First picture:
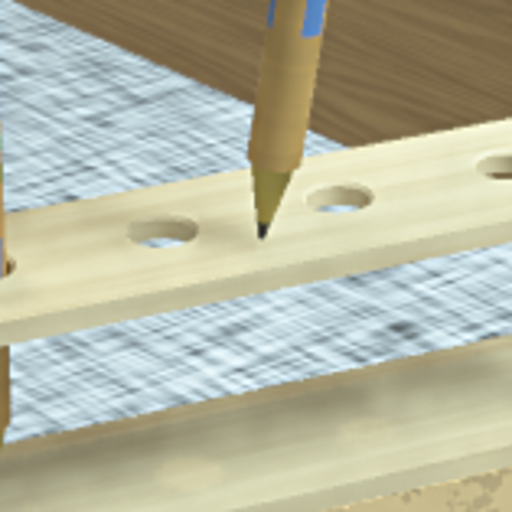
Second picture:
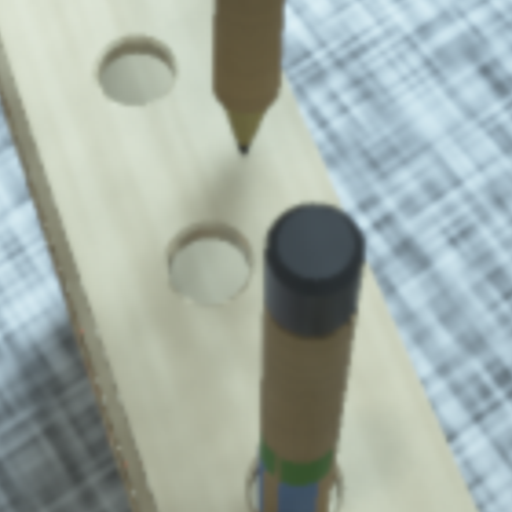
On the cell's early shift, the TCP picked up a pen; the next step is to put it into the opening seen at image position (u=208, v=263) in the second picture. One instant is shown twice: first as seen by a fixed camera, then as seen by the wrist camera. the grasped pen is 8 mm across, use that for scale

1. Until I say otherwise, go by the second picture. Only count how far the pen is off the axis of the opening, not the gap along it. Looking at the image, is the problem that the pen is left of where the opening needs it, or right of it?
It's right of it.
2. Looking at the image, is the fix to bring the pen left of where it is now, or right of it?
The fix is to bring it left.
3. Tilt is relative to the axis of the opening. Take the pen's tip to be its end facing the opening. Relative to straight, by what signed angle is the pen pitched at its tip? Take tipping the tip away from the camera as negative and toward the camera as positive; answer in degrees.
+8°
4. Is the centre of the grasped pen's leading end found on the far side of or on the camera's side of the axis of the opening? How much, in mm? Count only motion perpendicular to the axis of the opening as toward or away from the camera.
Far side, 14.1 mm
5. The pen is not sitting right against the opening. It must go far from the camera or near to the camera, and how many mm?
Near to the camera, by 14.1 mm.
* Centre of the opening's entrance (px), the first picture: (161, 230)
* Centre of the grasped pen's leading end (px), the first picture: (261, 239)
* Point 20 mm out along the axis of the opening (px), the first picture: (159, 104)
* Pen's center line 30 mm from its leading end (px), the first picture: (291, 51)
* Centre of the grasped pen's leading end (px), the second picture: (243, 153)
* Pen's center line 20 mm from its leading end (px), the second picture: (247, 47)
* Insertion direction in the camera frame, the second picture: [-0.03, 0.59, 0.81]
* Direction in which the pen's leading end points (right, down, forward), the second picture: [-0.04, 0.70, 0.72]
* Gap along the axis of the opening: 0.2 mm
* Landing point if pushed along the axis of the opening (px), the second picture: (243, 154)
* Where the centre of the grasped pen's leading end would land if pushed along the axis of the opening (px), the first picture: (261, 240)
